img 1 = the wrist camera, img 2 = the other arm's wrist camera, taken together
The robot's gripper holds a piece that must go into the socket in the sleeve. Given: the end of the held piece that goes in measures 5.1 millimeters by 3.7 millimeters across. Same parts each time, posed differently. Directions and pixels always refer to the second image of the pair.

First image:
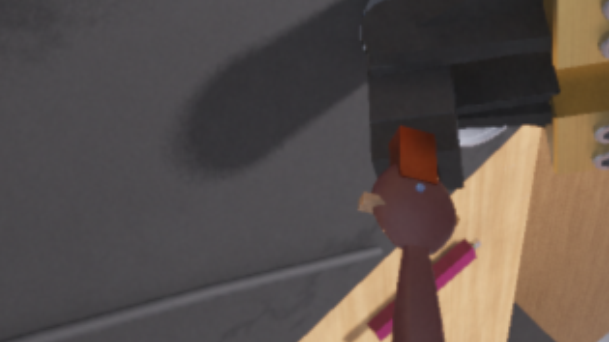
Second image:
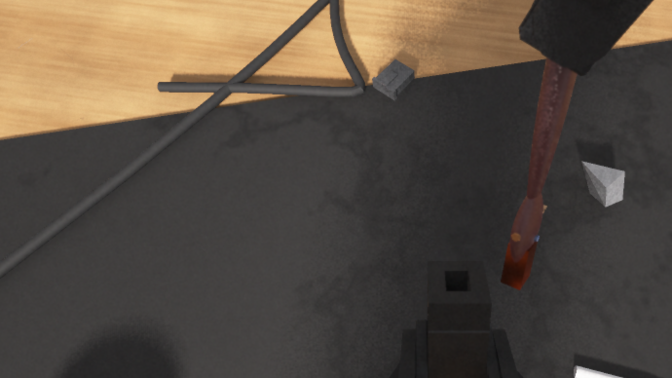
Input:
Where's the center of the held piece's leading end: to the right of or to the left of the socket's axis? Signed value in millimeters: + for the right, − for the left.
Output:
10.3
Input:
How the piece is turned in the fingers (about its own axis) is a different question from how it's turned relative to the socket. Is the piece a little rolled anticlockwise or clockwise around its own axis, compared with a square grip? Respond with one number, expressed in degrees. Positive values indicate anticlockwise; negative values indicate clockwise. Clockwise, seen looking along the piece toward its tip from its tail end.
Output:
-20
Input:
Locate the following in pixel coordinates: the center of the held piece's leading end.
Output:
(514, 279)

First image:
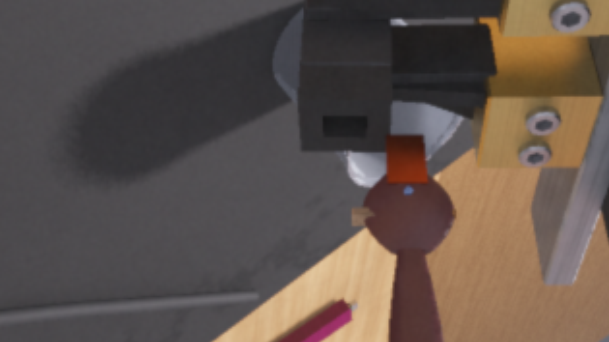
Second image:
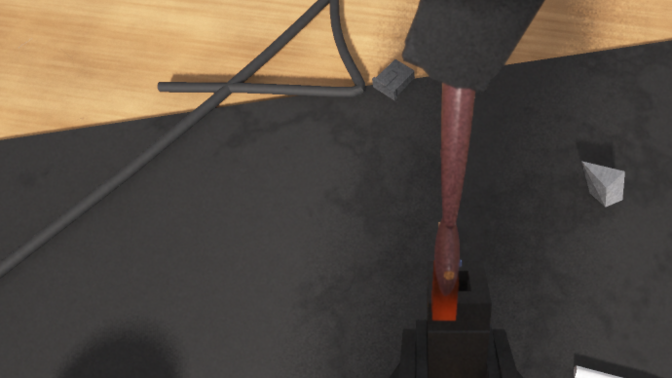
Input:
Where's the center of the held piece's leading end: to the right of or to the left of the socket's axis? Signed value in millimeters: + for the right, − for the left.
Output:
-2.3
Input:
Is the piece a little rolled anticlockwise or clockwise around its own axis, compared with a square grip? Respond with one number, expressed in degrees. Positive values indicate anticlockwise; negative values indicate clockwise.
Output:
0
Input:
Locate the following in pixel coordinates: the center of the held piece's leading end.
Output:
(443, 309)

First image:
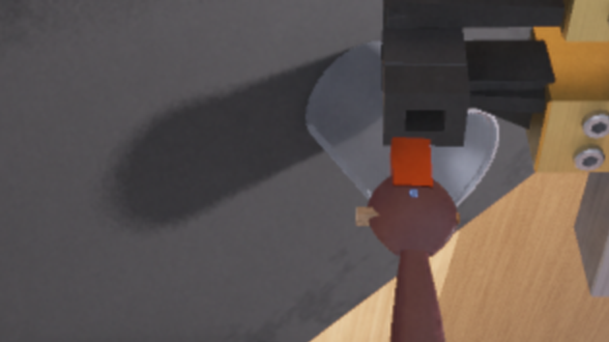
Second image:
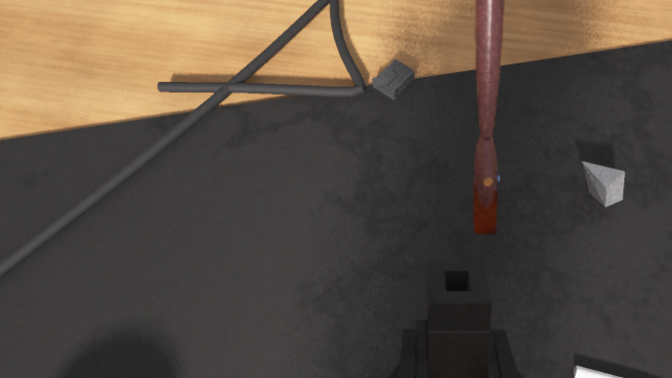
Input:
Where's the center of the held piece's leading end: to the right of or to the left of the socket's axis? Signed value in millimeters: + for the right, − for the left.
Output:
4.3
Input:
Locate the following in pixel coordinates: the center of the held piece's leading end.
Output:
(484, 226)

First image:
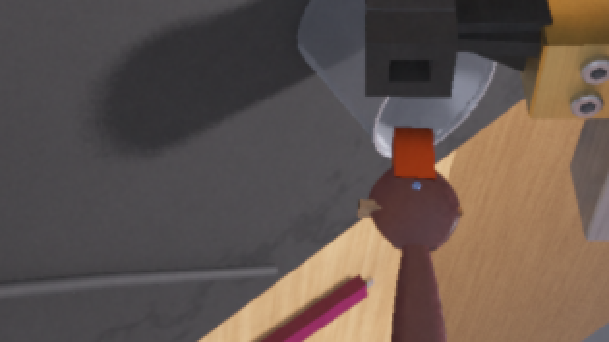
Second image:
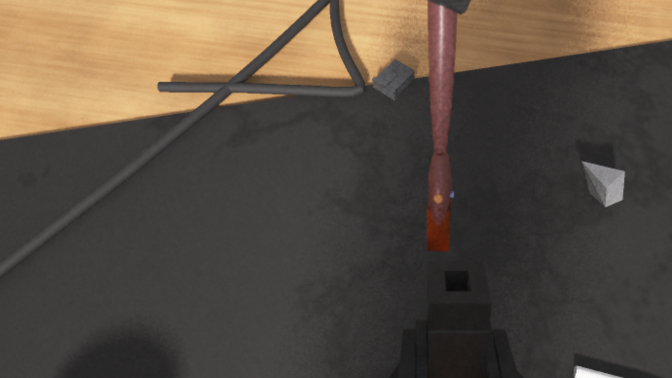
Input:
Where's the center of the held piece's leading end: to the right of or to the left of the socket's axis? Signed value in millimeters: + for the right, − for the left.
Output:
-3.6
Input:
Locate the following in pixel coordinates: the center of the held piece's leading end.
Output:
(438, 243)
